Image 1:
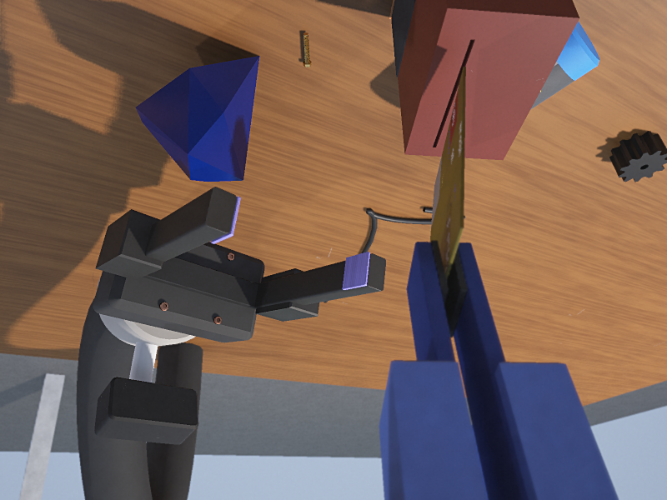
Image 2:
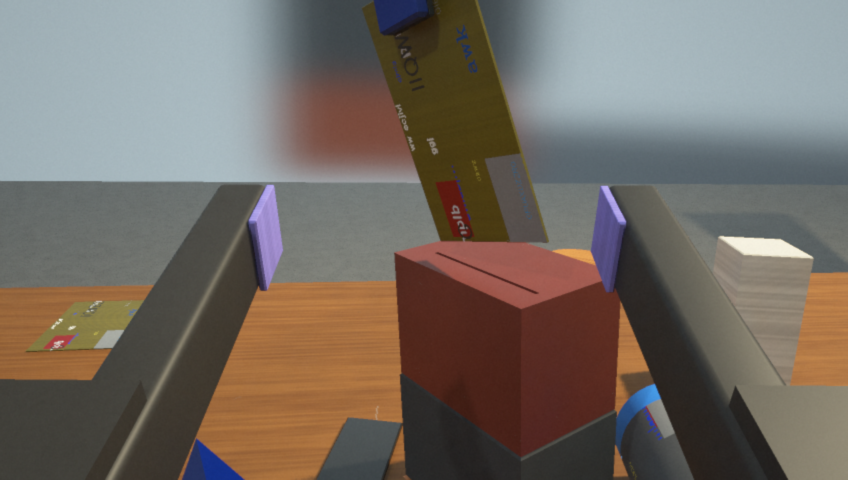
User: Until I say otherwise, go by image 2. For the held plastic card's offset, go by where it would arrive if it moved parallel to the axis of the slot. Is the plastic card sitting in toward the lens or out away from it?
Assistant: in
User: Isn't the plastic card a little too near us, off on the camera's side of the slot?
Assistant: Yes
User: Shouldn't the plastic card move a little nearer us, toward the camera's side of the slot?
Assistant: No
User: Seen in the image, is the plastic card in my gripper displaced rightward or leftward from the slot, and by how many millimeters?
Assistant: Rightward, 2.7 mm
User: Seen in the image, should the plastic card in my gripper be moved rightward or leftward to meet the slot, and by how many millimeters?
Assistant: Leftward, 2.7 mm
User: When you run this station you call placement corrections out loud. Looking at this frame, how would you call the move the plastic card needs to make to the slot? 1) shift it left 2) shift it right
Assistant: 1
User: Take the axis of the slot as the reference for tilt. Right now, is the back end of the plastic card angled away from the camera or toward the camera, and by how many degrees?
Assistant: Away from the camera, 2 degrees
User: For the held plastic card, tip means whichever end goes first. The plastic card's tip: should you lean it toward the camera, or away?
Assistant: away
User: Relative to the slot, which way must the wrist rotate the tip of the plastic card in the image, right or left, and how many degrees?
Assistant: Left, 16 degrees
